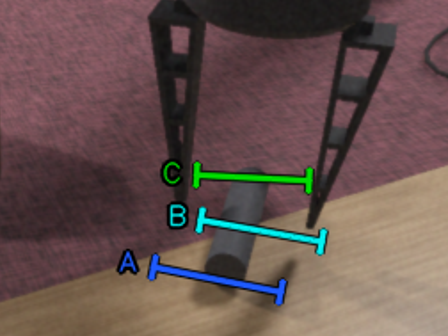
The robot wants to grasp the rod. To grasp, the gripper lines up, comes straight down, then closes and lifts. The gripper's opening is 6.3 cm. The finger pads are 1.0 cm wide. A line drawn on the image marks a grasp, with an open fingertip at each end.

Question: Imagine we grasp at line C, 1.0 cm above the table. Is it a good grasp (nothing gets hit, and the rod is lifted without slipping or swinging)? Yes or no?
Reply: No
